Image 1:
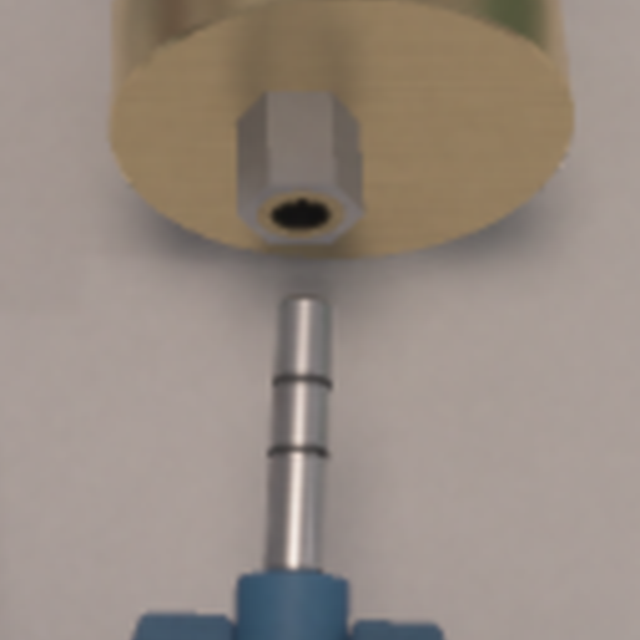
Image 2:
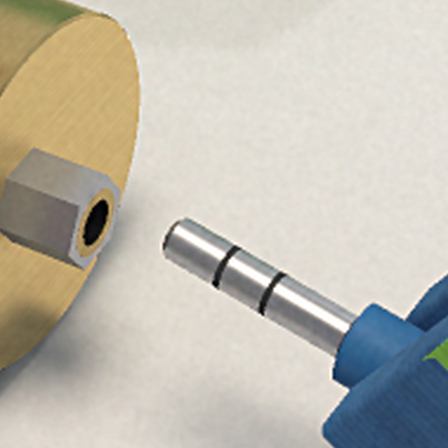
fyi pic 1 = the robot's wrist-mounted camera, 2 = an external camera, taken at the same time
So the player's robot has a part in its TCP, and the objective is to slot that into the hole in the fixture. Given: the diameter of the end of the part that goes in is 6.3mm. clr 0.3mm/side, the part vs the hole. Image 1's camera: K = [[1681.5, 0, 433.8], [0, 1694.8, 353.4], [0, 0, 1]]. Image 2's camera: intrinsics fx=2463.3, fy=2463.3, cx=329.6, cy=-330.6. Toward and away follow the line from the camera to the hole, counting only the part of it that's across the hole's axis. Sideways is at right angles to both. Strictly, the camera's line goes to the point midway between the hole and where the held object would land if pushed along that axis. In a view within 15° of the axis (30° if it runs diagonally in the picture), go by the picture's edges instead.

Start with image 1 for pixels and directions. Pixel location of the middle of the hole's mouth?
(301, 215)

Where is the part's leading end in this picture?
(305, 300)

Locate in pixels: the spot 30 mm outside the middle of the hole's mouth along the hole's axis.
(309, 463)

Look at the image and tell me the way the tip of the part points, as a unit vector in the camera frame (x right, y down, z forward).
[0.02, -0.95, 0.31]

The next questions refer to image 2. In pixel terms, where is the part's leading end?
(171, 234)

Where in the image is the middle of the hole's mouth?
(95, 222)

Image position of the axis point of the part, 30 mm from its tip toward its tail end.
(354, 341)

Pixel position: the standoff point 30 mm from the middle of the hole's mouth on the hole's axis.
(281, 293)

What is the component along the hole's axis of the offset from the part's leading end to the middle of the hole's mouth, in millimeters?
13 mm

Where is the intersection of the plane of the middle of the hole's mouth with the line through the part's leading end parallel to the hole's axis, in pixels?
(94, 205)

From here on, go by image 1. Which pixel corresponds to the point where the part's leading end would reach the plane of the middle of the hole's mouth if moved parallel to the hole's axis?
(302, 199)

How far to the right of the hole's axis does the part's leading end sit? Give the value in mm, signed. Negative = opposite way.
0

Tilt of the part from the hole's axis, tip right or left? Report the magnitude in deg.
right, 4°

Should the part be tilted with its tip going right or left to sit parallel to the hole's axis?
left

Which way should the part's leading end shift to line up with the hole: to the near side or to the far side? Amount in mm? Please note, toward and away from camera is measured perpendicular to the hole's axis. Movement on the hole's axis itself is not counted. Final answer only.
far side, 3 mm

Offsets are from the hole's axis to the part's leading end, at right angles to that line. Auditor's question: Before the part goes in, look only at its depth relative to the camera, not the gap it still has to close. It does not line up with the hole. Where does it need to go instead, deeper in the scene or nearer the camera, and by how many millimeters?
Deeper in the scene, 3 mm

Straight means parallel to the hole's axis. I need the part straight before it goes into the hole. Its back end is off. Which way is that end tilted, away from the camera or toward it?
Away from the camera.
